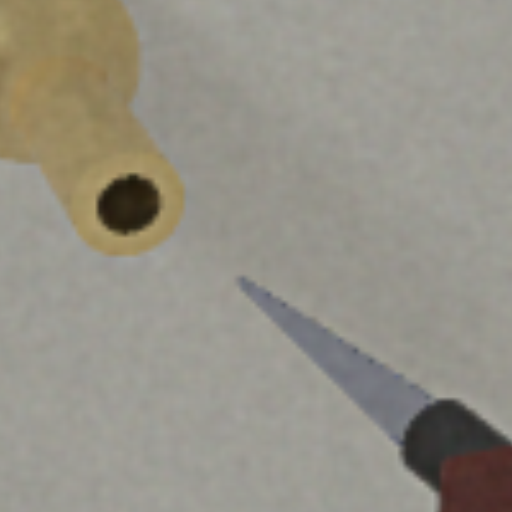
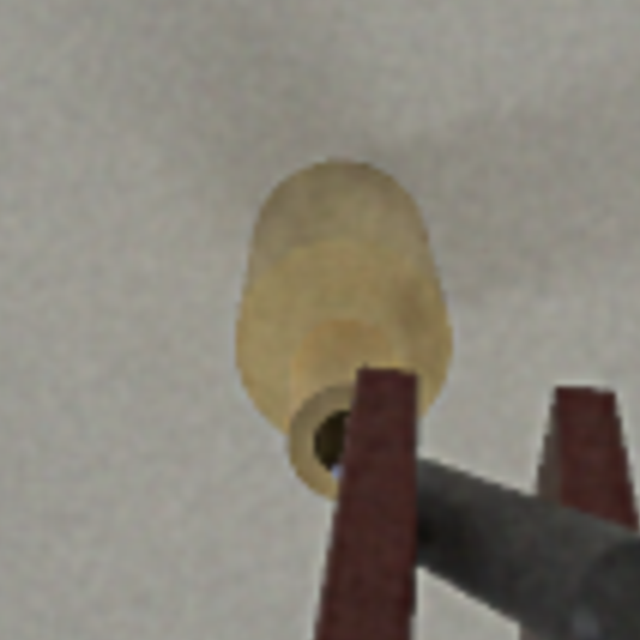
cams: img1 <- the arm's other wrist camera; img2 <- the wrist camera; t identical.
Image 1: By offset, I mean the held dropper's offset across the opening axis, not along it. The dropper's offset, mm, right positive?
4 mm

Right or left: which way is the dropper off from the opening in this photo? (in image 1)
It's off to the right.

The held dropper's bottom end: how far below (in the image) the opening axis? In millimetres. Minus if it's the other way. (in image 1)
-3

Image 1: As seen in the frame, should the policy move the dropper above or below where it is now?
Below

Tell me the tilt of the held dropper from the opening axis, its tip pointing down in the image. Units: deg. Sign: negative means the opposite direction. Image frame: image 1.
-4

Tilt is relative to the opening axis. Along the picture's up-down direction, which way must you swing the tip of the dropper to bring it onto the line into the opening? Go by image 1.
Downward
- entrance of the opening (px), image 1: (129, 204)
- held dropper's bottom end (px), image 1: (242, 282)
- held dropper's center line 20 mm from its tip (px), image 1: (355, 372)
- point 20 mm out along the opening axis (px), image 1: (178, 280)
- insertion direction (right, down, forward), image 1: [-0.45, -0.40, 0.80]
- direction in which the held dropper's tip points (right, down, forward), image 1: [-0.65, -0.41, 0.64]
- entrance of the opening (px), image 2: (347, 443)
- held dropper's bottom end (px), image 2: (337, 471)
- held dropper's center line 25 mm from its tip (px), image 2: (388, 494)
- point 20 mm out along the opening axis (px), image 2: (349, 496)
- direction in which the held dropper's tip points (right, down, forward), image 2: [-0.22, 0.08, 0.97]
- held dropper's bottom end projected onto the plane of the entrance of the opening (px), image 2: (335, 395)
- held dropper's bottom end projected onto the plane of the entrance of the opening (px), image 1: (163, 172)
